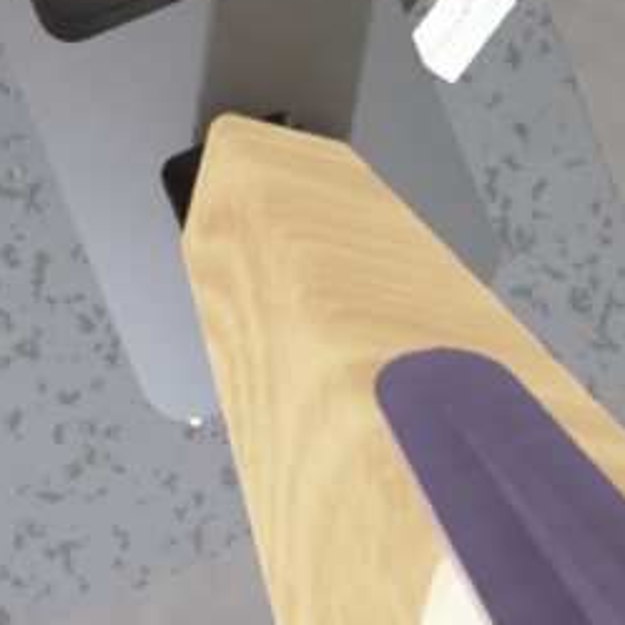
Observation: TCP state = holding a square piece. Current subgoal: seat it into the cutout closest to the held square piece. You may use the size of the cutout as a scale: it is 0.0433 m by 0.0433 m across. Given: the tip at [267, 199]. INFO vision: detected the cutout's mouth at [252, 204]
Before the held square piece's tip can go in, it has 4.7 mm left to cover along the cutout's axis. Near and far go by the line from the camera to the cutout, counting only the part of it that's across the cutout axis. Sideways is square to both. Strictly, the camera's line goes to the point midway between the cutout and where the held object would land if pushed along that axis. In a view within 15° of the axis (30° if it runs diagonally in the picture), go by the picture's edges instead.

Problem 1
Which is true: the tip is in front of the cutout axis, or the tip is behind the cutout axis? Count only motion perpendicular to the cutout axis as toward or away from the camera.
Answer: In front

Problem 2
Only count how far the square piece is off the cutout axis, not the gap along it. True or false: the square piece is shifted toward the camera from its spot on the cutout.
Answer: True

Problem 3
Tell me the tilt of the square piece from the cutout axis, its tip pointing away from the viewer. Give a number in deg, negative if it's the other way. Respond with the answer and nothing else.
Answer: 0

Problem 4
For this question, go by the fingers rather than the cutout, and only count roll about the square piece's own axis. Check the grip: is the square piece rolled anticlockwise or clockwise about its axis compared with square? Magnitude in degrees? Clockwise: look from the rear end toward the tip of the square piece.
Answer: 25° clockwise

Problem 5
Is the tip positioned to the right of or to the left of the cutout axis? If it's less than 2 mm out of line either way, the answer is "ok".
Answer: Right

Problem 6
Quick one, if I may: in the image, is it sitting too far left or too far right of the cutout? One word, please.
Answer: right

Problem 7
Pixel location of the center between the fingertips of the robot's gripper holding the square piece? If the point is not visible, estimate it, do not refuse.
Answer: [459, 566]

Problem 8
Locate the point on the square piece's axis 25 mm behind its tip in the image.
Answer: [289, 239]

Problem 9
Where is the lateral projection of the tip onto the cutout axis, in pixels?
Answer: [255, 211]

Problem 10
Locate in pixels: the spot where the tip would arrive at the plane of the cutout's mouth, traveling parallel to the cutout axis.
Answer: [263, 193]
